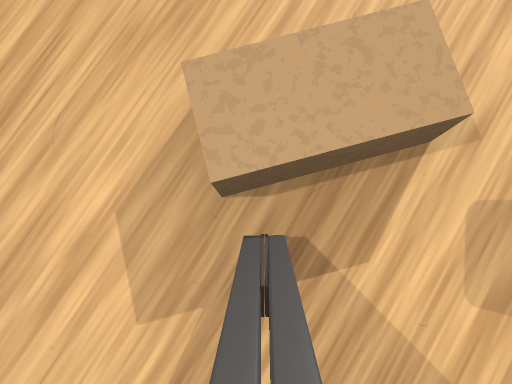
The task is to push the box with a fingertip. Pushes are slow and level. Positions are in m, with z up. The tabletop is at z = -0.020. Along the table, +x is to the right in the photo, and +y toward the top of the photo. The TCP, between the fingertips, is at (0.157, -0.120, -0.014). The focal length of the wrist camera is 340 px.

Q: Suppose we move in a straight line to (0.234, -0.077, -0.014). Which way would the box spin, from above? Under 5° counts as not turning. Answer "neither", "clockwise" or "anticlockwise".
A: neither
